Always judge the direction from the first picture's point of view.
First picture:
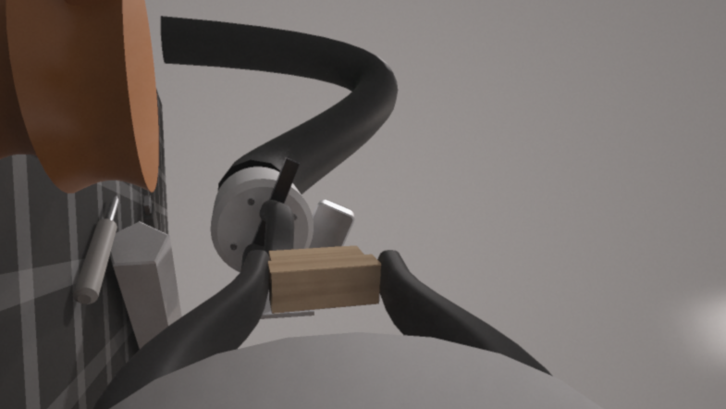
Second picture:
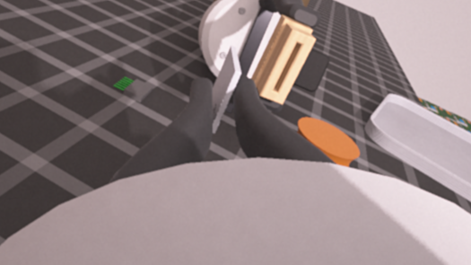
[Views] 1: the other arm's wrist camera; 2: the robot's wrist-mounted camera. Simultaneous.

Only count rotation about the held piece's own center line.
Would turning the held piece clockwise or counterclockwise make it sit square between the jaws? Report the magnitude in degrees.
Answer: Clockwise, 21°
